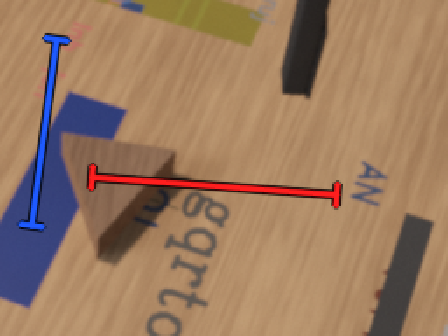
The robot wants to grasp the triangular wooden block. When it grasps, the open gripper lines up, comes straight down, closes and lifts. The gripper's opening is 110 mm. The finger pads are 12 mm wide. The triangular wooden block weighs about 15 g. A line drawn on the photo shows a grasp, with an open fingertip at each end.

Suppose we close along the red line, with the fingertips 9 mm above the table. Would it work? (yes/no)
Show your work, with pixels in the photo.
Open fingertips: (92, 177) and (336, 194)
Way in: a finger hits the triangular wooden block at (88, 177).
Answer: no
